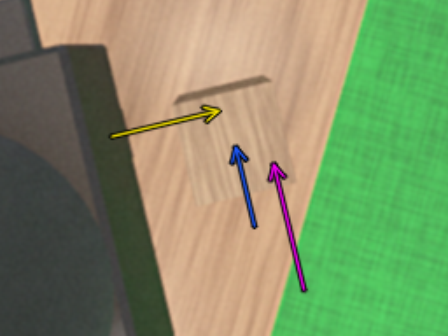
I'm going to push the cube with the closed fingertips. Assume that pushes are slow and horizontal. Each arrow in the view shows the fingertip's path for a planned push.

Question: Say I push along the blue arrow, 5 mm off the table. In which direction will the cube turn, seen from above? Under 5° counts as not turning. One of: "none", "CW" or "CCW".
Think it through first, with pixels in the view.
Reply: The push goes from (254, 226) to (235, 147).
In the view, it goes mostly up.
The center of mass is at (232, 134). Projected to the push's height, it's at (231, 129).
The push's line passes through the center of mass.
Pushing up, through the center of mass, slides it with almost no turn.
Answer: none
